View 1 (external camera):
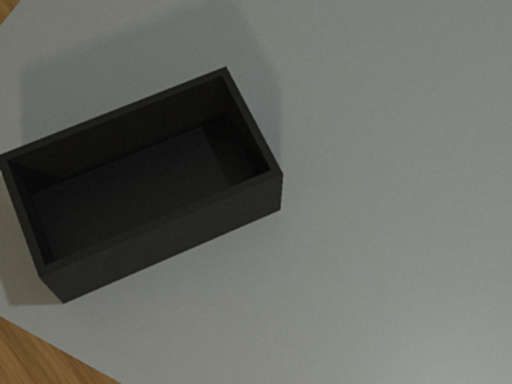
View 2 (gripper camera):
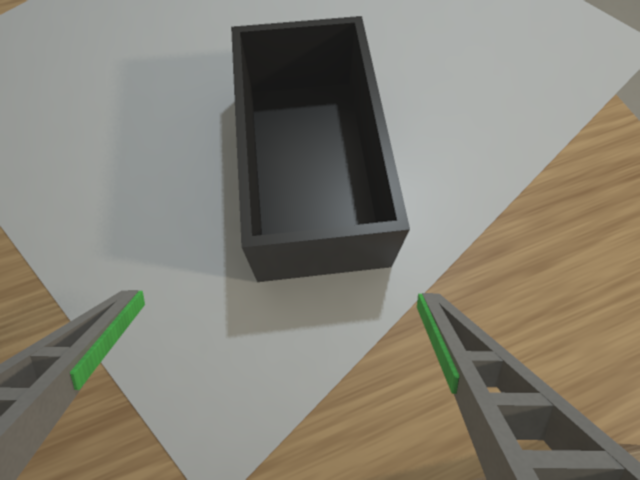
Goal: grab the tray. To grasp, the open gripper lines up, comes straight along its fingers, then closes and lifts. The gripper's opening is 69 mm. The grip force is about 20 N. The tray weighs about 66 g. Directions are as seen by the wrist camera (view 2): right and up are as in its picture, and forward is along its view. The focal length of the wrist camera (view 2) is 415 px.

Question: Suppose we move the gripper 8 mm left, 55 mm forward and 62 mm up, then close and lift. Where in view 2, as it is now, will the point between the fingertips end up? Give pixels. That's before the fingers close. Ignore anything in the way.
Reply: (272, 118)

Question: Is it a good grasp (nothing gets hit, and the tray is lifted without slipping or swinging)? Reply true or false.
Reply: false

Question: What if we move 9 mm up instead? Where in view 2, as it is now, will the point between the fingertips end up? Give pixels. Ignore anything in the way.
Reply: (280, 264)

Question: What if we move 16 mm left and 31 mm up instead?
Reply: (216, 174)

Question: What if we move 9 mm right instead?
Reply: (316, 298)

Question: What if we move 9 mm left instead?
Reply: (245, 298)
